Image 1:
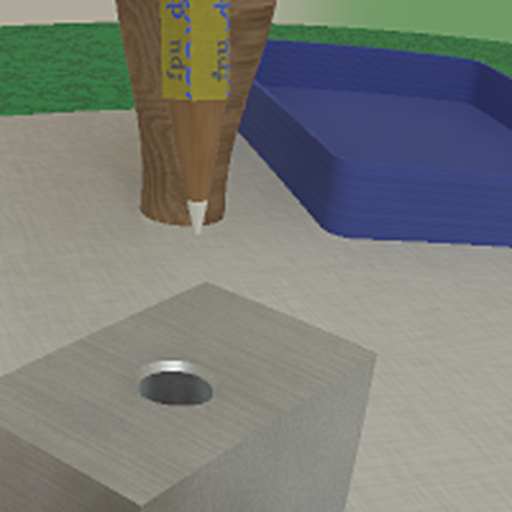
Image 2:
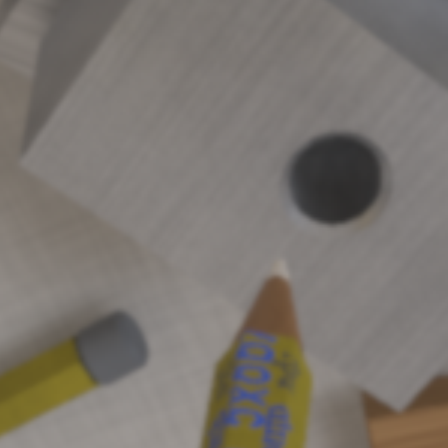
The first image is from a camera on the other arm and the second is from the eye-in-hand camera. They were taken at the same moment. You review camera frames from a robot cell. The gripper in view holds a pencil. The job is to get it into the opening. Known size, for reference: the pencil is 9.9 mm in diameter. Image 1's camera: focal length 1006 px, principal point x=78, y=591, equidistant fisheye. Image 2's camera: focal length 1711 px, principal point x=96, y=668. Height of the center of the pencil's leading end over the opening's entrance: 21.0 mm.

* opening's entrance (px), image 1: x=176, y=382
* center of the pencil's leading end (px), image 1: x=197, y=233
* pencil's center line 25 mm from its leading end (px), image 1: x=196, y=61
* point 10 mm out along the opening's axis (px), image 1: x=181, y=322
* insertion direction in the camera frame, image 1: [-0.01, 0.74, 0.67]
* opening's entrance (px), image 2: x=336, y=185
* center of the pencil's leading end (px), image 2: x=280, y=262
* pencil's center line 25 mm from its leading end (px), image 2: x=259, y=400
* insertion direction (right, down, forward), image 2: [0.04, -0.65, 0.76]
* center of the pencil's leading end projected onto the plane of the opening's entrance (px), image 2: x=273, y=176
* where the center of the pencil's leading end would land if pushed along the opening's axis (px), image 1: x=187, y=359

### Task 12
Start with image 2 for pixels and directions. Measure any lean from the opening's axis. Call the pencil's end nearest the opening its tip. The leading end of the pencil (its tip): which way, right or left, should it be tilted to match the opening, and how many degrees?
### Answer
Left, 7°

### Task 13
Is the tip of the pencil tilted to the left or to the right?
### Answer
The tip is tilted to the right.

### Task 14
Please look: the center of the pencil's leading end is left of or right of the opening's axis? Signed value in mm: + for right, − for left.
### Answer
-7

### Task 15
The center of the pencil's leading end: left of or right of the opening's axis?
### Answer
left

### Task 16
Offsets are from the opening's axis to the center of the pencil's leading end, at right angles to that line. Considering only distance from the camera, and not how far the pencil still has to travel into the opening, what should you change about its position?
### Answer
Move it farther from the camera

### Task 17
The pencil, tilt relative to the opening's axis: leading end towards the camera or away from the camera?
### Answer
towards

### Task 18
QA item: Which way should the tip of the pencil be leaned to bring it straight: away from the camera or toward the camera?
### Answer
The tip should be leaned 3° away from the camera.

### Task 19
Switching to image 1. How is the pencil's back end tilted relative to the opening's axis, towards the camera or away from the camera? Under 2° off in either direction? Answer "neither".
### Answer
away

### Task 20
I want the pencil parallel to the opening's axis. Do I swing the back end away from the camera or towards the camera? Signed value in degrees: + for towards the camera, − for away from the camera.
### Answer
7
